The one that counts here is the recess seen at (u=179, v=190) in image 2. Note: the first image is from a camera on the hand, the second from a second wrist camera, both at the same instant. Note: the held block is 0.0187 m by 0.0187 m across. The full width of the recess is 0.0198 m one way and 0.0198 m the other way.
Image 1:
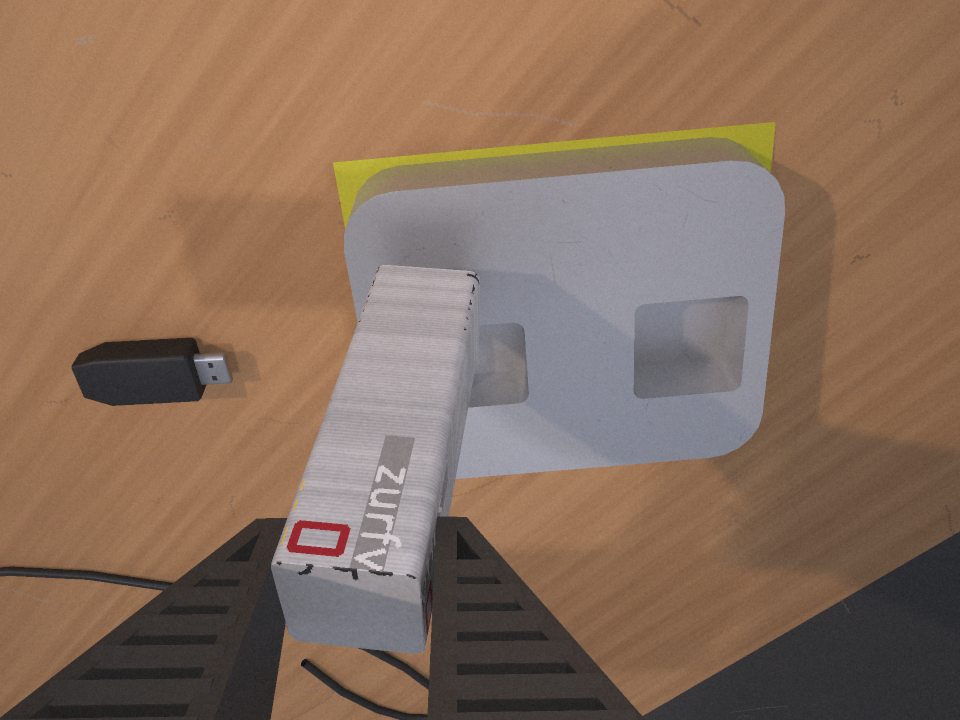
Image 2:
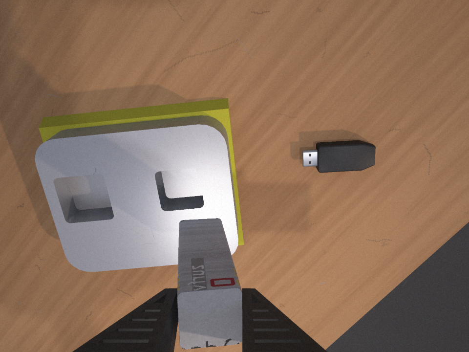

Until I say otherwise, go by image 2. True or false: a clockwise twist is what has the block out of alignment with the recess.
True

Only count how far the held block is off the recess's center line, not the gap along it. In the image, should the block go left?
Yes

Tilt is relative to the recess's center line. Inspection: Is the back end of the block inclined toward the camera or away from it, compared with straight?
The back end is inclined 11.8° toward the camera.

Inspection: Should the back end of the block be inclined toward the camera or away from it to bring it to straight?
The back end should be inclined 11.8° away from the camera.

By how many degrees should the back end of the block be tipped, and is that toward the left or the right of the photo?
4.9°, toward the left.

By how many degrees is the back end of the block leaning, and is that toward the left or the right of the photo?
4.9°, toward the right.

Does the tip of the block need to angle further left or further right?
Further right

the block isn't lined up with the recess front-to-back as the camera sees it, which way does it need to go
forward, toward the camera

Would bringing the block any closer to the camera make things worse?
No

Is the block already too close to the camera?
No
